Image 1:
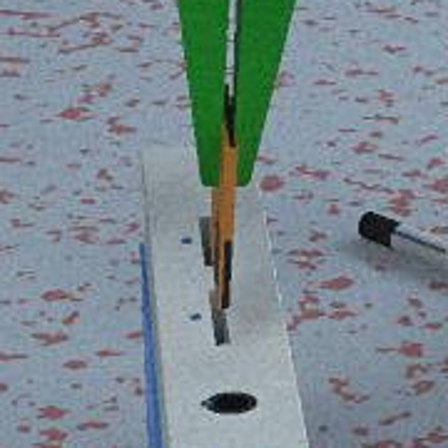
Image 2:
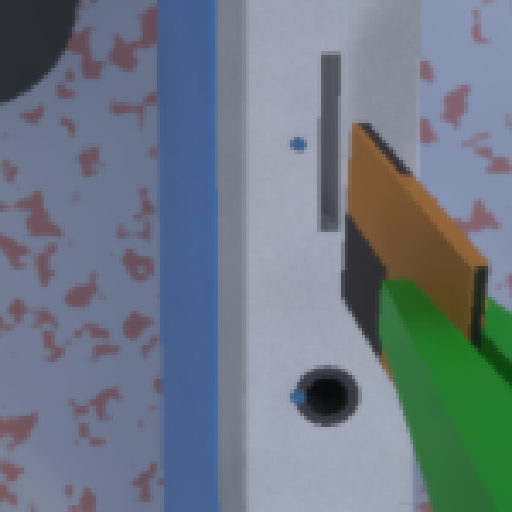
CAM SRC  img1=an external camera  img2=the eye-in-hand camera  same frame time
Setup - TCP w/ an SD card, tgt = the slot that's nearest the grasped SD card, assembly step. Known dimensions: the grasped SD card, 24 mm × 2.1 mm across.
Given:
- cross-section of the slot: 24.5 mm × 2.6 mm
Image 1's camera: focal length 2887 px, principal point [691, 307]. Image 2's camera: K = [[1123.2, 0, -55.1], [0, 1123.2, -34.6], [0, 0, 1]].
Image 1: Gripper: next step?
Tilt the SD card's back end 3.8° left and 7.8° farther from the camera, pivoting on its leading end. Move the SD card 5 mm farther from the camera. Then guide it straight in.
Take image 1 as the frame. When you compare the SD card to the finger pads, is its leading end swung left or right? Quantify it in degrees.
0.0°
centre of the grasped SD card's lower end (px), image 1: [219, 273]
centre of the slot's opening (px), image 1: [219, 317]
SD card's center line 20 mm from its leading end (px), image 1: [224, 175]
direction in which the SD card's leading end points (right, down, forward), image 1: [-0.13, 0.85, 0.51]
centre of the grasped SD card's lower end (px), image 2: [353, 210]
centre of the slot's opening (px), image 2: [329, 143]
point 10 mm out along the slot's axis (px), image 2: [351, 168]
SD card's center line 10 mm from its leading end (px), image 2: [383, 253]
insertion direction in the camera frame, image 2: [0.07, -0.15, 0.99]
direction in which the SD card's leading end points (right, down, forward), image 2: [0.00, -0.29, 0.96]
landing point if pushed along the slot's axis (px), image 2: [330, 181]
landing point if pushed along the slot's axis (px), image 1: [221, 328]
